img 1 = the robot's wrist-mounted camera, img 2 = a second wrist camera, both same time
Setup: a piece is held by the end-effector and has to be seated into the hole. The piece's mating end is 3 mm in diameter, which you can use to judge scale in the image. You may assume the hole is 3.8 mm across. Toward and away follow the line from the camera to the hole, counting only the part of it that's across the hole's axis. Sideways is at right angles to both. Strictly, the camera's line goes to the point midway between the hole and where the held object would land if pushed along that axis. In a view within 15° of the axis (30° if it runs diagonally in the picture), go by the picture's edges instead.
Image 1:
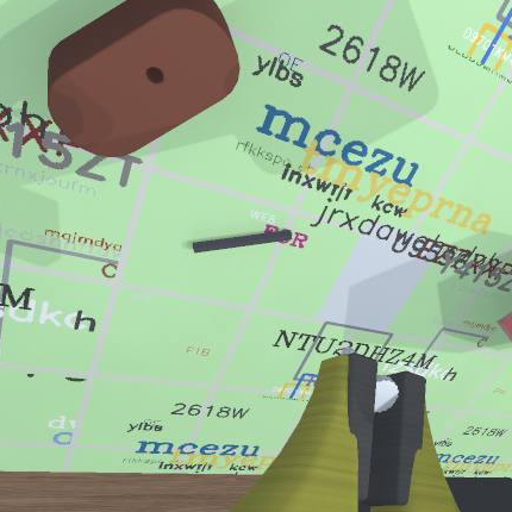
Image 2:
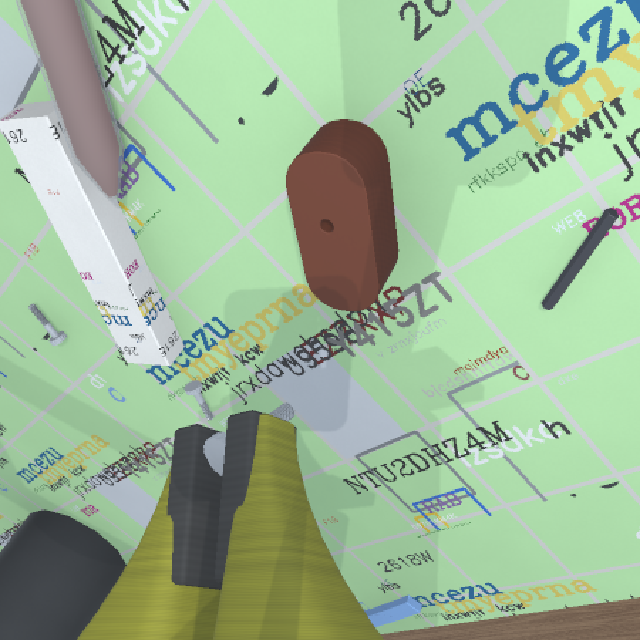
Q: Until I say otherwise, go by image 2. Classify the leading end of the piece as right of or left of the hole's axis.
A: right
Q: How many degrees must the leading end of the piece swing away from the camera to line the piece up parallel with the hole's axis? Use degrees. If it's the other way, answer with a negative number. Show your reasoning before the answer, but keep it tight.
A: If it were straight, the piece would be seen about 52° from end-on
It's seen about 48° from end-on
Its back end leans 52 - 48 = 4° closer to the camera, so its leading end points farther from the camera
Answer: -4
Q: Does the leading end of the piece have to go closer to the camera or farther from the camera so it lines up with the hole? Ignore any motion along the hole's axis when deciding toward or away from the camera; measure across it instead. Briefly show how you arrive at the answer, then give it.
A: Image 2: leading end at [289, 410], hole at [326, 226]
Image 1: leading end at [347, 353], hole at [154, 75]
Let g be the gap along the axis, d the offset away from image 2's camera, and s the offset to the right in image 2
s ≈ 14.2 mm
In image 2 it looks 28.3 mm out along the axis: 0.63 g + 0.78 d - 0.04 s = 28.3
In image 1 it looks 27.5 mm across the axis (right is positive): -1.0 d - 0.1 s = 27.5
Solving: g = 81.6 mm, d = -28.9 mm
Answer: farther
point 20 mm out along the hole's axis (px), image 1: [162, 118]
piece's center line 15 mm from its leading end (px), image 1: [375, 389]
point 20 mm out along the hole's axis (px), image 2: [297, 268]
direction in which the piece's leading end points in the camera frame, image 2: [0.58, -0.49, 0.66]
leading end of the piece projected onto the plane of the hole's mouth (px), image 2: [426, 176]
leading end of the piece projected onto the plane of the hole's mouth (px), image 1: [273, 141]
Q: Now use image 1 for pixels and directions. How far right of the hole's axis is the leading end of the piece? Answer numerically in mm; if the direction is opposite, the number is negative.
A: 24.5
